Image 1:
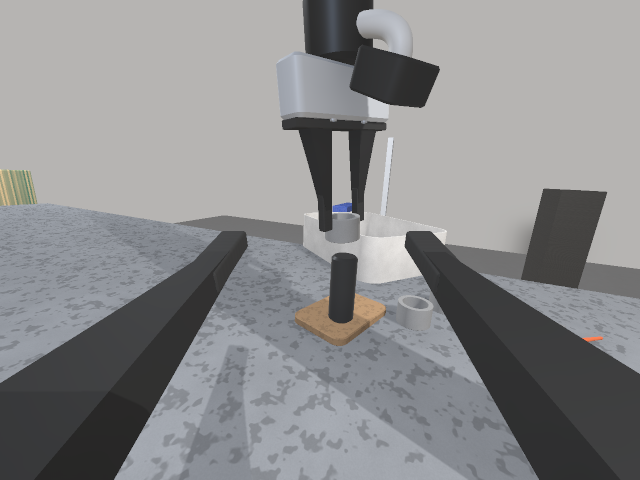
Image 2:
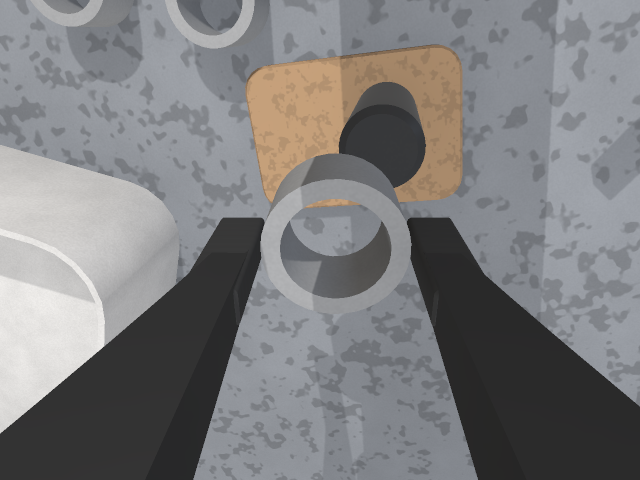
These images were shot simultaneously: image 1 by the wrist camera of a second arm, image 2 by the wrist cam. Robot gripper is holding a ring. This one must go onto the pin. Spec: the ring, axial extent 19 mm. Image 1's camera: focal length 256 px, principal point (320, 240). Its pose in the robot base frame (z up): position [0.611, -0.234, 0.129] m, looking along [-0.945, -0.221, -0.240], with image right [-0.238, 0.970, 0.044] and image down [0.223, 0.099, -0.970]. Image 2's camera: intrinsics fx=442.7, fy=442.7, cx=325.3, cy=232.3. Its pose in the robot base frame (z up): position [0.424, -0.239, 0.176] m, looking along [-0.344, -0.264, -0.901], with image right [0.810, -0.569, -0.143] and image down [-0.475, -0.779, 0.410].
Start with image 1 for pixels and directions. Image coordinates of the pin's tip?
(344, 255)

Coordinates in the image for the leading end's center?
(342, 237)

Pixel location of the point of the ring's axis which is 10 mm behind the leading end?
(342, 226)

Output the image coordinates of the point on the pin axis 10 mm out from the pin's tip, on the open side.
(345, 244)

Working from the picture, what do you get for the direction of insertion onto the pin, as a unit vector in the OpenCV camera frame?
[-0.04, 0.97, 0.24]

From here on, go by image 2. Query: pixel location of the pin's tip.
(381, 150)

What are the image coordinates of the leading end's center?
(335, 215)

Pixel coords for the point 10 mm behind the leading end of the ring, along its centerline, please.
(335, 232)

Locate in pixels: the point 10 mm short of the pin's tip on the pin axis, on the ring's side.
(380, 161)

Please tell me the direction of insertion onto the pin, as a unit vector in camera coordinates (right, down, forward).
[0.14, -0.41, 0.90]

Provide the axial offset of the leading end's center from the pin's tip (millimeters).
11.3

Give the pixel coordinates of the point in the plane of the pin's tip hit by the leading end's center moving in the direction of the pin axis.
(340, 199)

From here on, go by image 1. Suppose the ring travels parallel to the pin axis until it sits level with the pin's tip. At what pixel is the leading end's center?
(341, 249)

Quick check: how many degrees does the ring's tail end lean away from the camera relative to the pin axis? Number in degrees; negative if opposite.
-5.0

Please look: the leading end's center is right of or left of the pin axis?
Left

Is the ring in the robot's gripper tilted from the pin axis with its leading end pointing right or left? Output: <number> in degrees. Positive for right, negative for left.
4.9

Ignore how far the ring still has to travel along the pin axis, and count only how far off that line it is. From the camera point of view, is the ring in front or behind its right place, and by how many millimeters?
Behind, 16.6 mm

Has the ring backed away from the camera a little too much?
Yes
